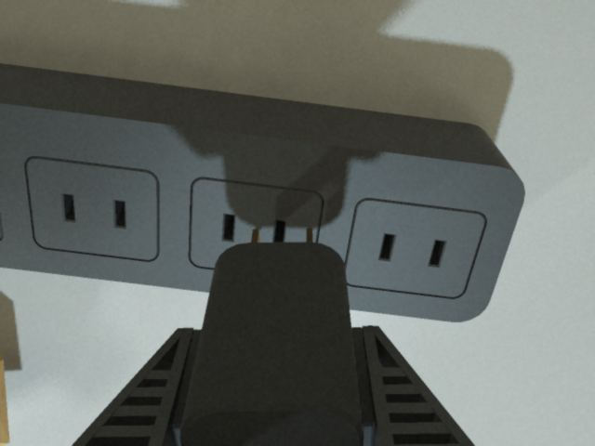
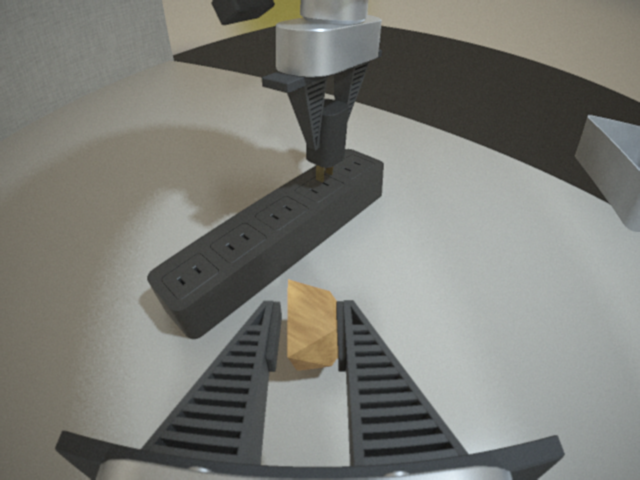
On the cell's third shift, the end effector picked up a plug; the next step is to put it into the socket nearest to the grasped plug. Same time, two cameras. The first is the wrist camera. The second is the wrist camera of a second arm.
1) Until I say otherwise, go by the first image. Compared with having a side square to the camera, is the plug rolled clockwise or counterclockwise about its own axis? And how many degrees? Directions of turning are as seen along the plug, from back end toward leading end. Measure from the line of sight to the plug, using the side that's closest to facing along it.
Counterclockwise, 4°
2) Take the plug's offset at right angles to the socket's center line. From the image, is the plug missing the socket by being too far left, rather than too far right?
No
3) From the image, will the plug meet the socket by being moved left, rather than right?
Yes
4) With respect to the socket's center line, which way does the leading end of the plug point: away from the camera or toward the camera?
Toward
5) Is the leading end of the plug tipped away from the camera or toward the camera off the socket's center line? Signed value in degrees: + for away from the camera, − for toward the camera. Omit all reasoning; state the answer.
-4
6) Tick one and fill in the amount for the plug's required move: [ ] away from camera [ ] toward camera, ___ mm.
Away from camera, 2 mm
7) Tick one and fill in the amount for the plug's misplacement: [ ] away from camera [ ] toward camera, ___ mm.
Toward camera, 2 mm
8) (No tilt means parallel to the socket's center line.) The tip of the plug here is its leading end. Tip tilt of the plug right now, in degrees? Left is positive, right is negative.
+3°
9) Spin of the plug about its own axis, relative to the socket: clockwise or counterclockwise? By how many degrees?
Counterclockwise, 8°
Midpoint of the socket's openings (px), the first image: [254, 231]
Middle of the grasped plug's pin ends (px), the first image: [283, 238]
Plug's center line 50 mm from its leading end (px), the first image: [275, 406]
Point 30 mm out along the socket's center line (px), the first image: [237, 302]
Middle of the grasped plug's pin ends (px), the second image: [324, 177]
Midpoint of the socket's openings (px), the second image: [319, 187]
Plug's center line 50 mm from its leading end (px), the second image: [327, 119]
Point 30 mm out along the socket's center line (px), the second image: [317, 153]
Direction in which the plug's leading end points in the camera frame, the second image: [-0.04, 0.73, 0.69]
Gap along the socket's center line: 5 mm
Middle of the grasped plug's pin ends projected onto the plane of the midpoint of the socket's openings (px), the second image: [324, 182]
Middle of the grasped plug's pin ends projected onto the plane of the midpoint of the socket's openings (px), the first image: [284, 229]
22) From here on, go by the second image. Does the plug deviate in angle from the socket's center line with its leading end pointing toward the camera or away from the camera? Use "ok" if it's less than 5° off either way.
ok
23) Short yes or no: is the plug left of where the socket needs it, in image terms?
No
